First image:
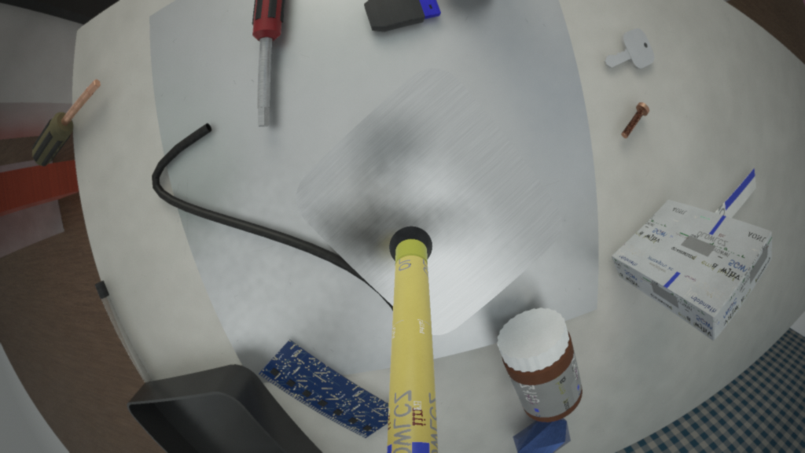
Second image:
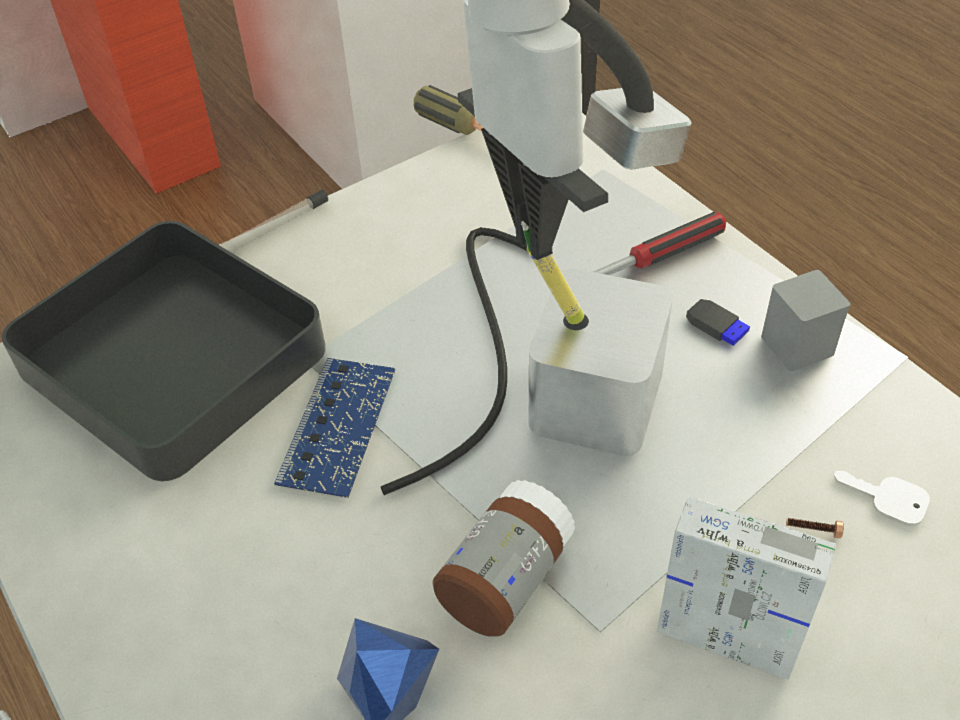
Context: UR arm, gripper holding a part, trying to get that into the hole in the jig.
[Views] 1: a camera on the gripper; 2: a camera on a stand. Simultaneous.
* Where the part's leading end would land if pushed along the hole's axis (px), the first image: (410, 247)
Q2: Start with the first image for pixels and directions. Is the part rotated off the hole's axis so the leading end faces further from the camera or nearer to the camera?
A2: Nearer
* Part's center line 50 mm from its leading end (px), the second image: (547, 266)
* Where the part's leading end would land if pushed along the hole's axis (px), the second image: (576, 320)
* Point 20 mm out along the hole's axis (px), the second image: (577, 296)
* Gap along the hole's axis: 0.0027 m
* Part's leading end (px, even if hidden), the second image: (576, 317)
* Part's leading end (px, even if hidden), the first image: (411, 249)
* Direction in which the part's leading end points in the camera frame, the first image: [0.01, -0.57, 0.82]
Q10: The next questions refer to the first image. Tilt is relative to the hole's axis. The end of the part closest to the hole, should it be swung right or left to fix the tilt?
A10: It should be swung left.
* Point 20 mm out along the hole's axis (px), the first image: (415, 269)
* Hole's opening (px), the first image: (410, 247)
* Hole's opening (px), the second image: (575, 320)
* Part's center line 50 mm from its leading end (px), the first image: (412, 392)
